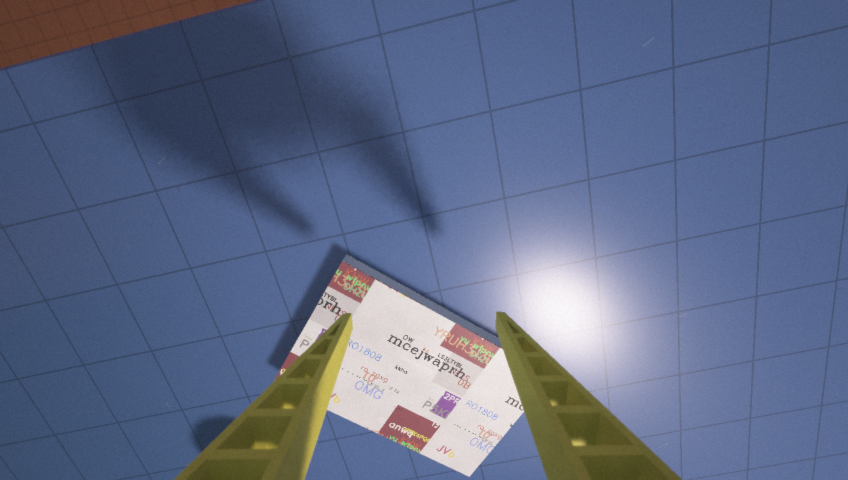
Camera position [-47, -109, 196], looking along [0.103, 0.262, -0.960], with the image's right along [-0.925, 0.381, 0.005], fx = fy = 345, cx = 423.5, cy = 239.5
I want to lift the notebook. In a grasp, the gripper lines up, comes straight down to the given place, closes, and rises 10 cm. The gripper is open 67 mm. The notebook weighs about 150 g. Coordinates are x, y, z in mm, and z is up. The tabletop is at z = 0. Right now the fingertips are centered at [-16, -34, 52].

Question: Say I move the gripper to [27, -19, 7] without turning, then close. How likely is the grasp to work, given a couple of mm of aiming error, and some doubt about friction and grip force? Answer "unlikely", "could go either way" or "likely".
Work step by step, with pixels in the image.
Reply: Open fingertips: [313, 327] and [422, 326]
Their height above the table: 7 mm
Way in: a finger hits the notebook at [305, 326].
Answer: unlikely
